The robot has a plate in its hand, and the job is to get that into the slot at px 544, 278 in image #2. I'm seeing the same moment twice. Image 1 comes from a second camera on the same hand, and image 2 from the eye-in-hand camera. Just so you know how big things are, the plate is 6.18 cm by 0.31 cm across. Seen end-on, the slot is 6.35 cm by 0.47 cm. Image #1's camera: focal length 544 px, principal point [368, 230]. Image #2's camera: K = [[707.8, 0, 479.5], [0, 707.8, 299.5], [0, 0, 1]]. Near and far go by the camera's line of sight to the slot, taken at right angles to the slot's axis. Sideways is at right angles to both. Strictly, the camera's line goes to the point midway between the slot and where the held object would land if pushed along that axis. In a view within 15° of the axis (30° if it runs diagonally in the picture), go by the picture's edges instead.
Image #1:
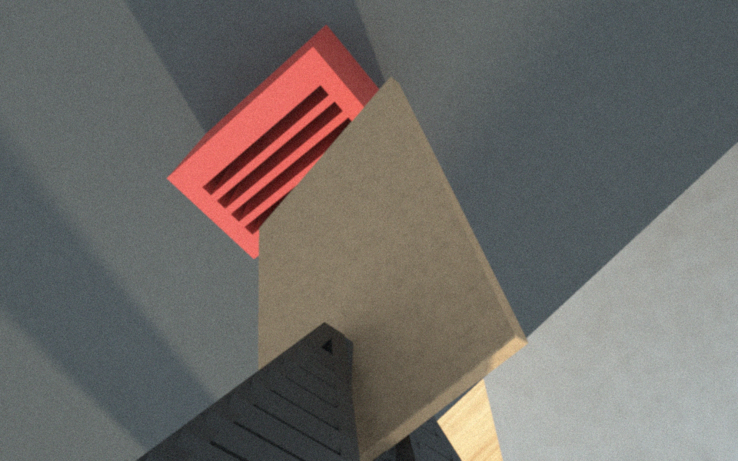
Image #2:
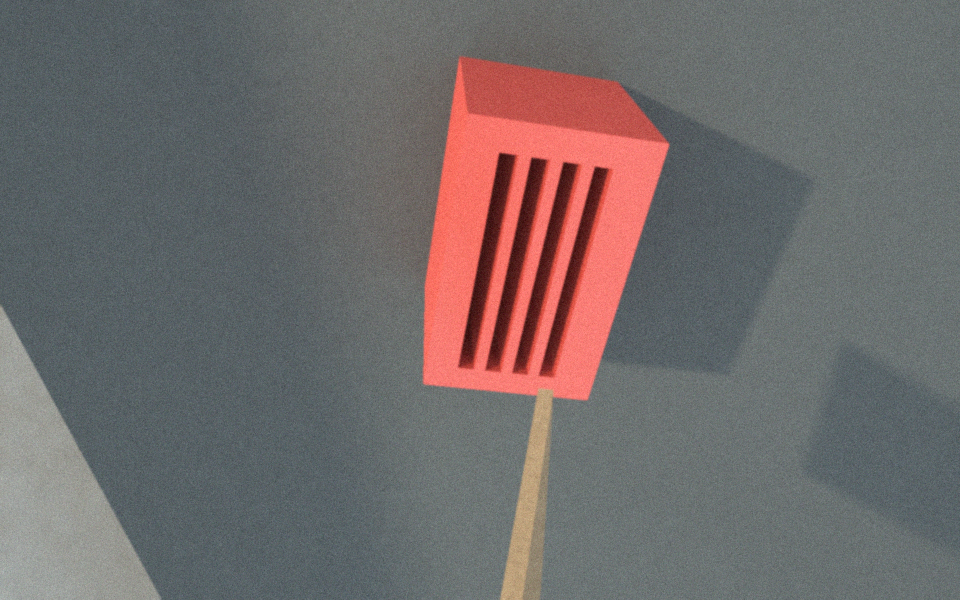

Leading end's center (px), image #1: [323, 160]
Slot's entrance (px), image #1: [277, 157]
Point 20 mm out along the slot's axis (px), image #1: [267, 178]
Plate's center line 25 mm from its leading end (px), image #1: [332, 210]
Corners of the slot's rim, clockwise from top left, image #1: [216, 200], [334, 101], [343, 111], [225, 208]
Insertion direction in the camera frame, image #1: [0.02, -0.48, 0.88]
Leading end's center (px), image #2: [539, 498]
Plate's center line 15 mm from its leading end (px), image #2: [531, 552]
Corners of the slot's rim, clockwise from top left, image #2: [563, 161], [582, 164], [528, 375], [511, 373]
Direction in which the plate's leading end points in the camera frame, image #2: [0.18, -0.51, 0.84]
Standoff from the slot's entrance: 48.5 mm
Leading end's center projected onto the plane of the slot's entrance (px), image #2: [517, 366]
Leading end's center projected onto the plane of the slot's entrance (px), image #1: [335, 113]
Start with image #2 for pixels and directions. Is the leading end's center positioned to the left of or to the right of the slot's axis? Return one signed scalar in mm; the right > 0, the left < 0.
-11.8
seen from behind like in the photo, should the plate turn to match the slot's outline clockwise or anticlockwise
clockwise
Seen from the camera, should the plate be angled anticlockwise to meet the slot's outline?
No
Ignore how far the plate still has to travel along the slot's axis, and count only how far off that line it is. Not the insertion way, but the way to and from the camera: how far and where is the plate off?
26.6 mm too far from the camera
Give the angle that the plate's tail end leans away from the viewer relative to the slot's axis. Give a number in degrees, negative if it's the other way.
-4
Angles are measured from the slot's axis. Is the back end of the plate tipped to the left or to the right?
left
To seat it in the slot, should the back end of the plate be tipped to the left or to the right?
right
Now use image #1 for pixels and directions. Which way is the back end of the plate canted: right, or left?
It's canted right.
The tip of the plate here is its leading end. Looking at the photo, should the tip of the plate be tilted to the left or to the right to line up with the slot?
To the right.
